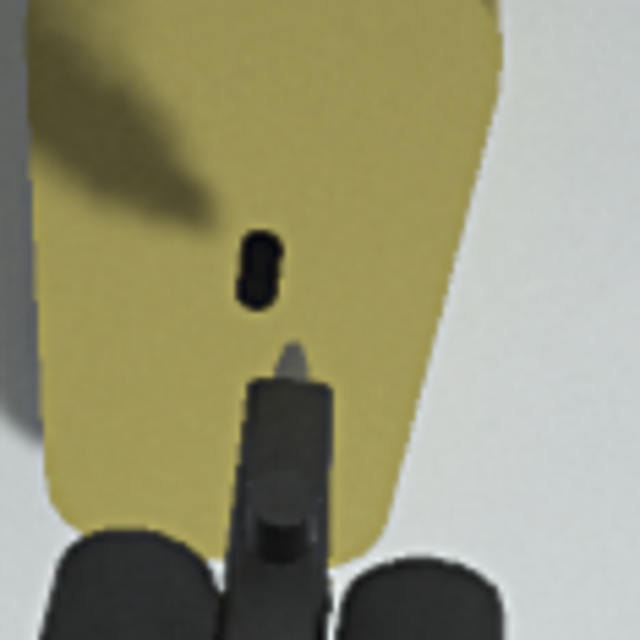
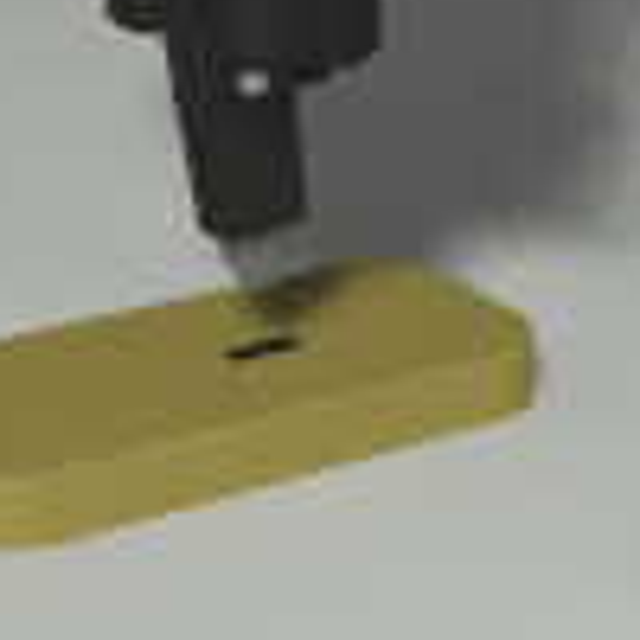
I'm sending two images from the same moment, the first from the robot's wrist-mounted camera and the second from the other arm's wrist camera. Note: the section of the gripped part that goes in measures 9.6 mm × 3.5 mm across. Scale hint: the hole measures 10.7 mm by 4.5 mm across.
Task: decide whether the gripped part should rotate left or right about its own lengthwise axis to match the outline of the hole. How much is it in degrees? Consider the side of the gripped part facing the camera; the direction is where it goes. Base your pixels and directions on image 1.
right, 3°

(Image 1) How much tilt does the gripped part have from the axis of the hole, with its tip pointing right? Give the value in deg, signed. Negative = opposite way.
-1

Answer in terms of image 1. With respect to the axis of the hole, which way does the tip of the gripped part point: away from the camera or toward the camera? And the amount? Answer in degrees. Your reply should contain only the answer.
toward, 5°

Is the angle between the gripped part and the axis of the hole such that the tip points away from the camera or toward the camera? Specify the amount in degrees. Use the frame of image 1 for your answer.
toward, 5°
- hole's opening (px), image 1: (259, 271)
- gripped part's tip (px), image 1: (292, 358)
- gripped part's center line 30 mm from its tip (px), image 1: (272, 617)
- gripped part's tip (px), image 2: (262, 283)
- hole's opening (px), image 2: (262, 348)
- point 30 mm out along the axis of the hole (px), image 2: (247, 121)
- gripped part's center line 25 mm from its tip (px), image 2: (234, 90)
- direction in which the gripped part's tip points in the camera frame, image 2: [0.07, 0.87, 0.49]
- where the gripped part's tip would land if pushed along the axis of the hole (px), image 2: (268, 361)
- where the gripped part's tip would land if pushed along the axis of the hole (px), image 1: (299, 288)

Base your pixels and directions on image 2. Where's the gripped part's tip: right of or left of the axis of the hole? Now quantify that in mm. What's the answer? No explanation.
right, 1 mm
